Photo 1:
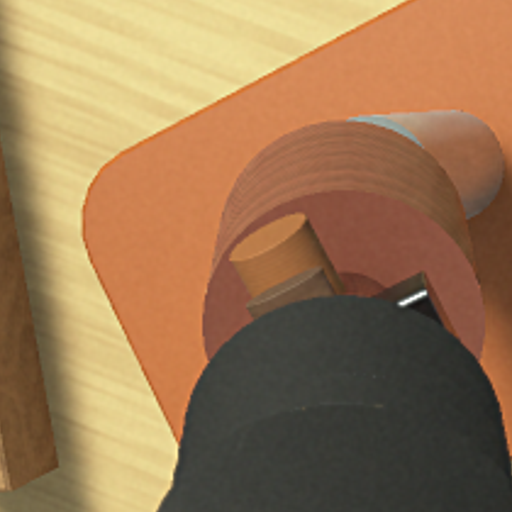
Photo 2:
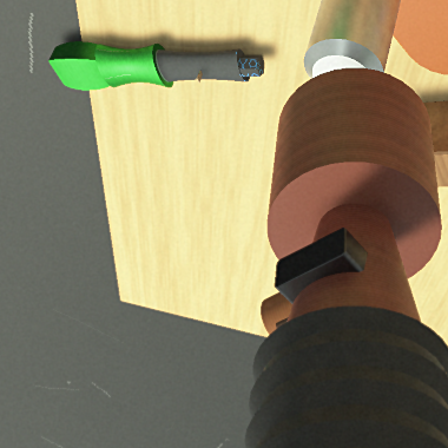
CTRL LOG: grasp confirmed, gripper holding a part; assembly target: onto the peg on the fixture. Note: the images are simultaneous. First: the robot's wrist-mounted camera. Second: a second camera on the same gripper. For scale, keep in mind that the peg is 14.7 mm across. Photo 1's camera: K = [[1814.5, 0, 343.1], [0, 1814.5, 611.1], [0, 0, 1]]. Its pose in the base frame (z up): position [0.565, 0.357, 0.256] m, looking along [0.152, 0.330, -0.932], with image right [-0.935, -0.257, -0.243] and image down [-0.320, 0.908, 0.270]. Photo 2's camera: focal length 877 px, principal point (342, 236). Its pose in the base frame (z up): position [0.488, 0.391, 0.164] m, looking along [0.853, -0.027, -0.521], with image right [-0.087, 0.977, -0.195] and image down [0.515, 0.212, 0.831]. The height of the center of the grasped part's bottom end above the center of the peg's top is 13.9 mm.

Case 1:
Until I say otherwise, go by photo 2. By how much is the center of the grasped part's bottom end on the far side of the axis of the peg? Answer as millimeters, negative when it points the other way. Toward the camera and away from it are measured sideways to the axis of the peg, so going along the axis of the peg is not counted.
-2.9
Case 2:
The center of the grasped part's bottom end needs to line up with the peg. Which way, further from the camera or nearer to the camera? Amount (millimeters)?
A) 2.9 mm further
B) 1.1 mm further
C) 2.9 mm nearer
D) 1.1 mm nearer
A
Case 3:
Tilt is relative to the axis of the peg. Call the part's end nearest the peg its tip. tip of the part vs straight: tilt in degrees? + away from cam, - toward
+17.5°
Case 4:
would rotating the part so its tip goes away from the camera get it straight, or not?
no
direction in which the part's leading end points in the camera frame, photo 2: [0.01, -0.67, 0.74]
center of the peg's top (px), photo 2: (341, 76)
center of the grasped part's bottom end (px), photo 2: (354, 133)
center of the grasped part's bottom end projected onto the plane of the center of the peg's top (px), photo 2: (369, 72)
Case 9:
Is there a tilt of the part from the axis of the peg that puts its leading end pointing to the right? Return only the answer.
no
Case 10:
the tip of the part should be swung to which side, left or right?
right
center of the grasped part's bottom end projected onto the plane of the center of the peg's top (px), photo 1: (374, 235)
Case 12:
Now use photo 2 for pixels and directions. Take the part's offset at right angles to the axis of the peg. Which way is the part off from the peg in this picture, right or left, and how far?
Right, 4.6 mm
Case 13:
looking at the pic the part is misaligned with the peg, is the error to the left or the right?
to the right
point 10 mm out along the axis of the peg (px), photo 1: (341, 190)
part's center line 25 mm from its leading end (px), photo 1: (343, 330)
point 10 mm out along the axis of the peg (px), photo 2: (330, 119)
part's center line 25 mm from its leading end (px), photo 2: (354, 232)
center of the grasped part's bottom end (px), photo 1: (343, 245)
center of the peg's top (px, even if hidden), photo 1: (363, 185)
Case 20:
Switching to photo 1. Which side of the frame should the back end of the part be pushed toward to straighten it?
Left
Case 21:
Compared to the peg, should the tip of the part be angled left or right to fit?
Right.
